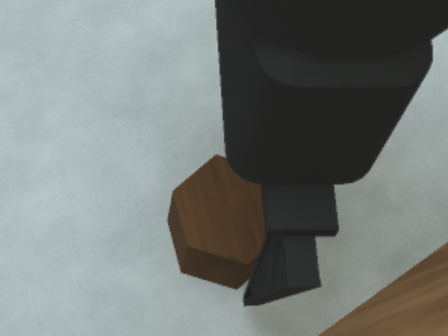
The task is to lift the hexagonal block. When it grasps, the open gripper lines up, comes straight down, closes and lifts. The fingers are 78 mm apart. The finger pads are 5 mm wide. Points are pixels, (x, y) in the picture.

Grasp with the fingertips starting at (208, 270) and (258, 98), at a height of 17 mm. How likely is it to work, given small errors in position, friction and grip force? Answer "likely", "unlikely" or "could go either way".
likely
